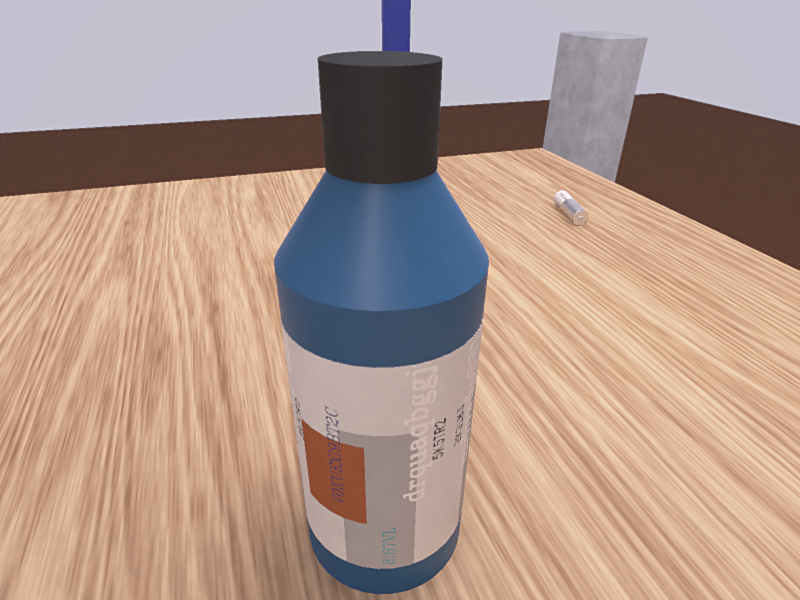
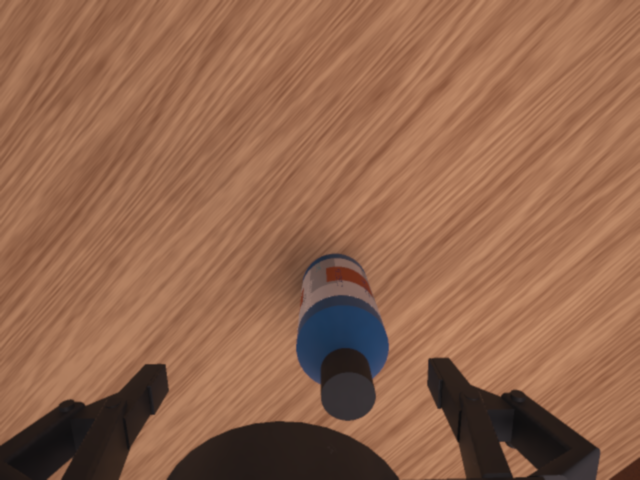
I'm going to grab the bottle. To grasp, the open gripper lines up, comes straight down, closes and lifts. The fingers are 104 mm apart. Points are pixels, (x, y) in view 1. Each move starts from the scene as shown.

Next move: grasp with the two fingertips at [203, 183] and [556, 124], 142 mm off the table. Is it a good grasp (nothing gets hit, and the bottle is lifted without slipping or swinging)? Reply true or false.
true

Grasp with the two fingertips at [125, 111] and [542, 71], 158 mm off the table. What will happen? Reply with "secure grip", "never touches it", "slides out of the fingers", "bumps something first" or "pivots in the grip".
secure grip

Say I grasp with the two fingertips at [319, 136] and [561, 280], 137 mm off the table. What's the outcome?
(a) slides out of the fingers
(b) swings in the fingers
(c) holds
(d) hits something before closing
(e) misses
c

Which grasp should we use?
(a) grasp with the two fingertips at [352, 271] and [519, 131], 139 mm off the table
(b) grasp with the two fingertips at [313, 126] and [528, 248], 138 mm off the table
(b)

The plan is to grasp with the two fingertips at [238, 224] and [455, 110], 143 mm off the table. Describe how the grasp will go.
It's held firmly, and lifts cleanly.

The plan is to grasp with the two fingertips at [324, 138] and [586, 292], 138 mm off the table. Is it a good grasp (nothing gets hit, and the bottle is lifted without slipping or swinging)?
Yes
